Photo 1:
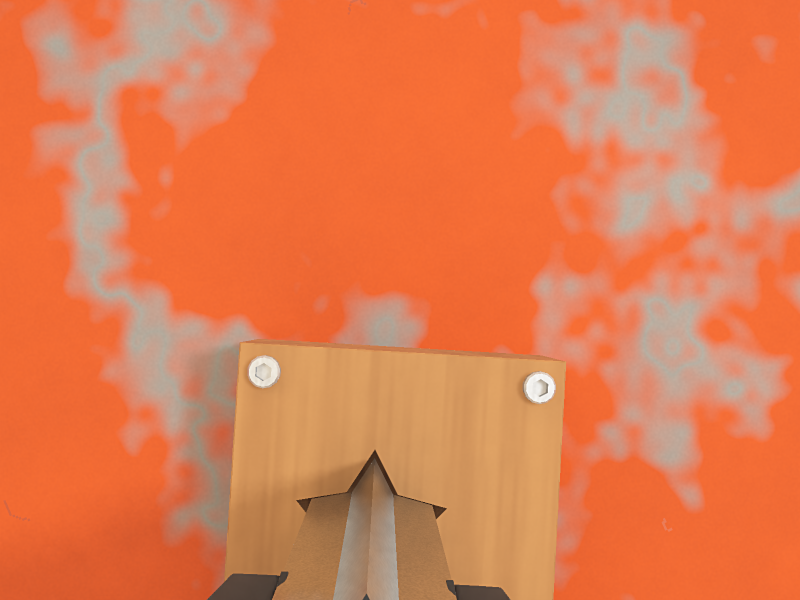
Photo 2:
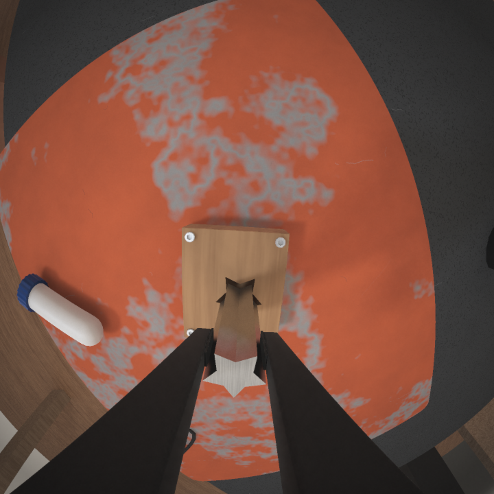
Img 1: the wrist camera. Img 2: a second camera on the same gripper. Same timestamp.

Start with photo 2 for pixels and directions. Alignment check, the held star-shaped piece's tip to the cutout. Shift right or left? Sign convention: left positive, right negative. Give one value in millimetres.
0.0

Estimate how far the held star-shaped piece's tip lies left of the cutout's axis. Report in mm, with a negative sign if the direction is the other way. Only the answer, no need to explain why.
0.0

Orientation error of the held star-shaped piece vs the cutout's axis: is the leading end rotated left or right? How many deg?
0.0°

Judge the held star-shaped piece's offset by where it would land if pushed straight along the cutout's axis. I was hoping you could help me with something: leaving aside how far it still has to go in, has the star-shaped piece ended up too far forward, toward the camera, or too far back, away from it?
back

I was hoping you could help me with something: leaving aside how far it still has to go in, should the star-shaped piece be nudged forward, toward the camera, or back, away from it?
forward
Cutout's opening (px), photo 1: (370, 529)
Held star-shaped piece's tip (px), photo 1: (370, 521)
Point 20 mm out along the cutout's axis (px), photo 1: (368, 562)
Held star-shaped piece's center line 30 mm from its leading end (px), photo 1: (367, 573)
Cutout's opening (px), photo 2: (239, 296)
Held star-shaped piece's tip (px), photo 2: (239, 298)
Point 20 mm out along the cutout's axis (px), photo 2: (238, 310)
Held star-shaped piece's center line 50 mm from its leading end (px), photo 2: (236, 342)
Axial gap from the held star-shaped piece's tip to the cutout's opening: 0.2 mm
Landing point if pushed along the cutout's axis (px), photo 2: (239, 298)
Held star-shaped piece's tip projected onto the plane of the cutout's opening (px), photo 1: (370, 521)
